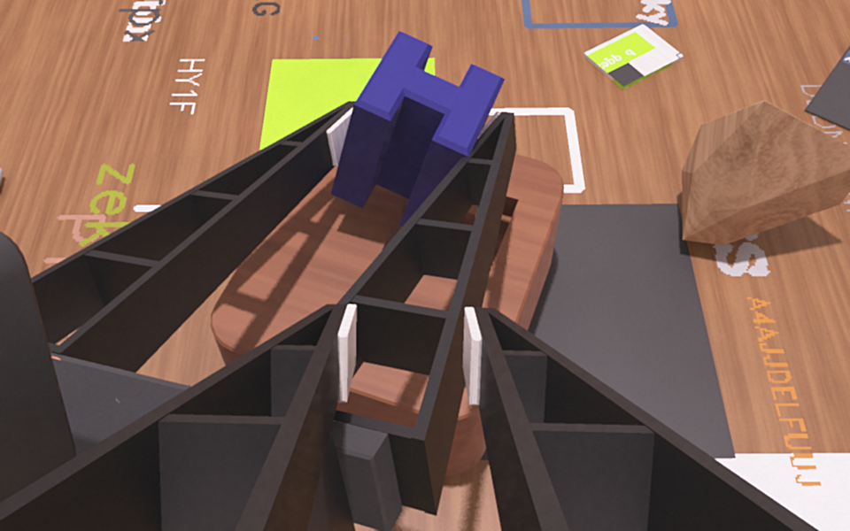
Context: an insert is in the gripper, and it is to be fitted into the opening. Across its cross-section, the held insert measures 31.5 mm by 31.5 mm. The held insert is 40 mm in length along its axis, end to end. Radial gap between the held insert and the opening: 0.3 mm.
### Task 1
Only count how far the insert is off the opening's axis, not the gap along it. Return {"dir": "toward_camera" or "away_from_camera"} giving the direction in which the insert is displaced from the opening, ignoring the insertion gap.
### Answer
{"dir": "away_from_camera"}
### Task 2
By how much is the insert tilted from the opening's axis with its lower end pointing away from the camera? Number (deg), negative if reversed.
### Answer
3
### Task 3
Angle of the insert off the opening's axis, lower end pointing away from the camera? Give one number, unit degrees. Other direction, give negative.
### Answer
3
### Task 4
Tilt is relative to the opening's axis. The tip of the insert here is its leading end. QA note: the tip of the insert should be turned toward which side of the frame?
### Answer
Right
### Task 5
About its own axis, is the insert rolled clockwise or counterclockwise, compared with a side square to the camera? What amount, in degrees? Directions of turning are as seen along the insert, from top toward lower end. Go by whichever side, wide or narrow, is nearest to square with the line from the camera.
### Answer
Clockwise, 6 degrees
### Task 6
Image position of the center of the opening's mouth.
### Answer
(451, 224)
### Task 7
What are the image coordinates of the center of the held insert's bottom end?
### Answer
(400, 181)
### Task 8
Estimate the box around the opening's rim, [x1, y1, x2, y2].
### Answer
[382, 175, 518, 277]
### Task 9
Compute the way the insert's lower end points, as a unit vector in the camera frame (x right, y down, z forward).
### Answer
[-0.23, 0.54, 0.81]
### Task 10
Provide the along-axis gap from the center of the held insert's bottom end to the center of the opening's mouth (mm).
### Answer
10 mm
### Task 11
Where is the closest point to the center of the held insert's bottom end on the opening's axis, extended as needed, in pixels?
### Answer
(452, 202)
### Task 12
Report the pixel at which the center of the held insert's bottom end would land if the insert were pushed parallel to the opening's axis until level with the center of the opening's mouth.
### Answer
(401, 204)
